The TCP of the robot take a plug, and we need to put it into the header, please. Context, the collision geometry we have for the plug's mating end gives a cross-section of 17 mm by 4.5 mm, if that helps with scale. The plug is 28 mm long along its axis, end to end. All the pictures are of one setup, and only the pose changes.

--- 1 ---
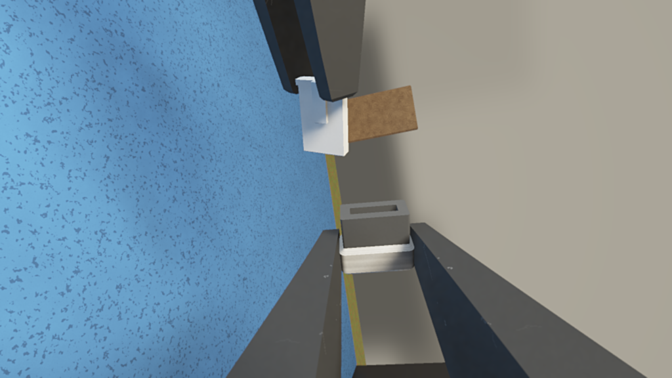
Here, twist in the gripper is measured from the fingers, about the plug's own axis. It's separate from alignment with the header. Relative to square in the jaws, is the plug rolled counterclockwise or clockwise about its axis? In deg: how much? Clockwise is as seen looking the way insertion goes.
28 deg counterclockwise

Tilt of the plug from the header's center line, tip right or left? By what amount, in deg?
4 deg left

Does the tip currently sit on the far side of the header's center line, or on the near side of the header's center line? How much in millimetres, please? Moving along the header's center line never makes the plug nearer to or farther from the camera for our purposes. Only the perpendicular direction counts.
18.2 mm to the far side

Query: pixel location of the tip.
(325, 151)

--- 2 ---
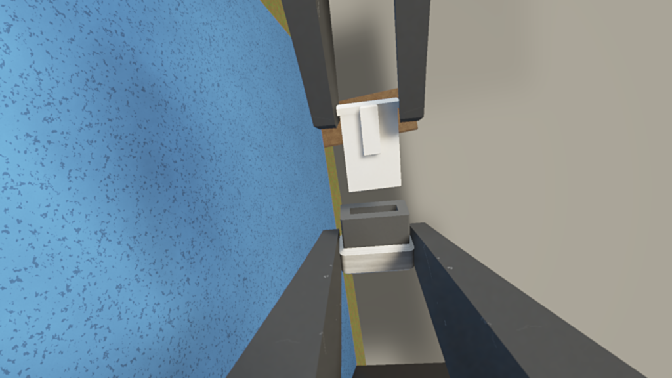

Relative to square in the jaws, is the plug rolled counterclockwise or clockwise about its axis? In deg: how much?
9 deg counterclockwise

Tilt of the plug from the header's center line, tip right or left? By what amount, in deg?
2 deg right

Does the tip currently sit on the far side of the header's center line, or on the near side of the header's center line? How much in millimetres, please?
5.9 mm to the near side

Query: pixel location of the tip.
(374, 186)

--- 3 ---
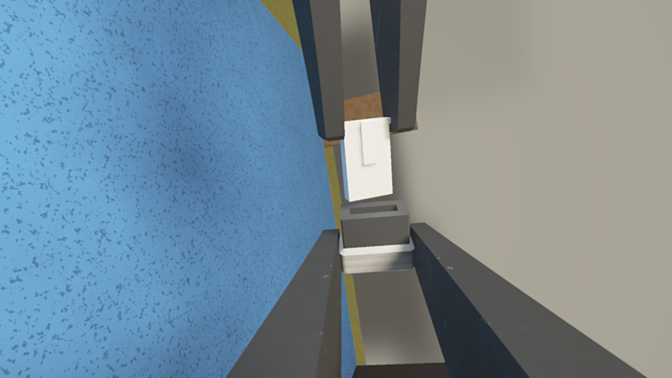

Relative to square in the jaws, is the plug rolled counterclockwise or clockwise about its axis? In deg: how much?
4 deg counterclockwise

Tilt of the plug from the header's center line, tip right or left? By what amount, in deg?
0 deg

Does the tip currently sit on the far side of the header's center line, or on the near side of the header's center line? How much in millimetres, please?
3.2 mm to the far side

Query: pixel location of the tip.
(368, 196)

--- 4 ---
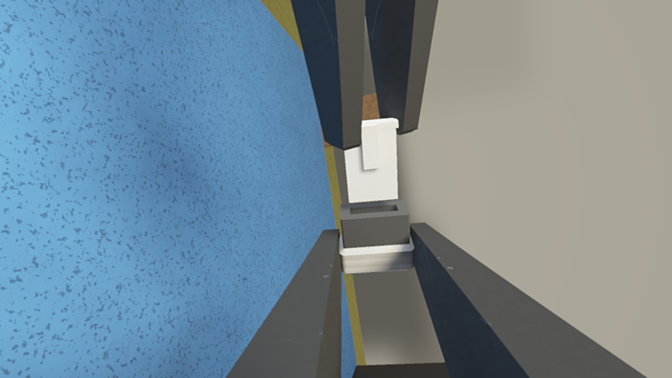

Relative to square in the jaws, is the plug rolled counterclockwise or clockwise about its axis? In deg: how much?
32 deg clockwise

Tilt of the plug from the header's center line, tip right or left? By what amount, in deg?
0 deg

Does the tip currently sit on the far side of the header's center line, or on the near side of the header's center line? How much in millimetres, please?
0.0 mm

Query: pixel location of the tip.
(372, 198)

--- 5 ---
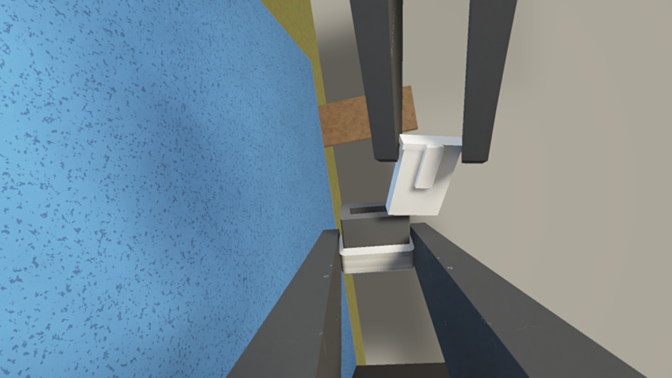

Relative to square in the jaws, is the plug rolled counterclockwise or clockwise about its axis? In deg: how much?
21 deg counterclockwise

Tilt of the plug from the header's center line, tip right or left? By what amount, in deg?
12 deg left

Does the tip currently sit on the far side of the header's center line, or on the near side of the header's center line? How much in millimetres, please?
5.6 mm to the near side

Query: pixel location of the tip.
(411, 211)

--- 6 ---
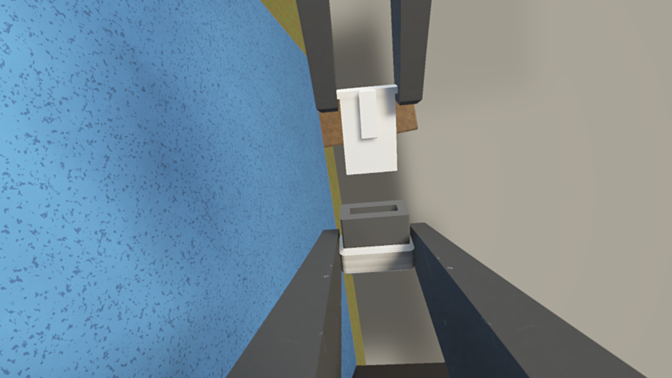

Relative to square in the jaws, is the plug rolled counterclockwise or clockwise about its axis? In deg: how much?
0 deg

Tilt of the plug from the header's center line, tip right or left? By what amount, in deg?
0 deg

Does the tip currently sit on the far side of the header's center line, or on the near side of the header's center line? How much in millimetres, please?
0.0 mm

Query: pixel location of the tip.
(371, 170)

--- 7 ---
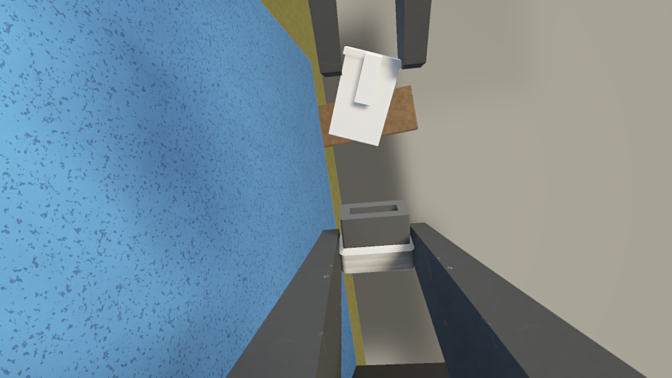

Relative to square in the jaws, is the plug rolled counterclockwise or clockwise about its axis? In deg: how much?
6 deg clockwise

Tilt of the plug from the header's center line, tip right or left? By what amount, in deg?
18 deg left

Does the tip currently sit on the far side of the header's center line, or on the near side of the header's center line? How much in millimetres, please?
3.3 mm to the far side

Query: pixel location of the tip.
(353, 138)

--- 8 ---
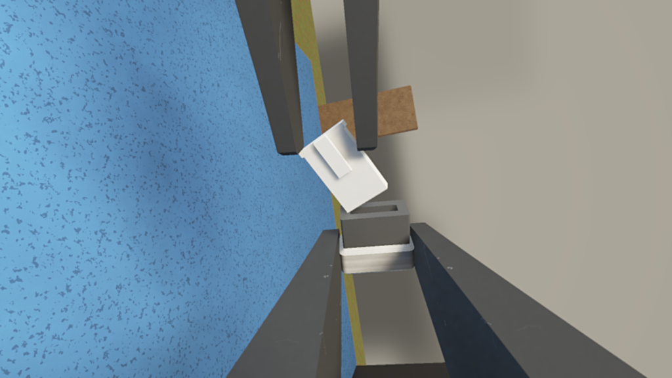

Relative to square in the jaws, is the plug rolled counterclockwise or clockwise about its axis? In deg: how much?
1 deg clockwise

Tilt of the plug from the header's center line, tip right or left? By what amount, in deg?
32 deg right

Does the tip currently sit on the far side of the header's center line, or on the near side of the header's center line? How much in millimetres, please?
0.2 mm to the near side

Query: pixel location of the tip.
(367, 198)
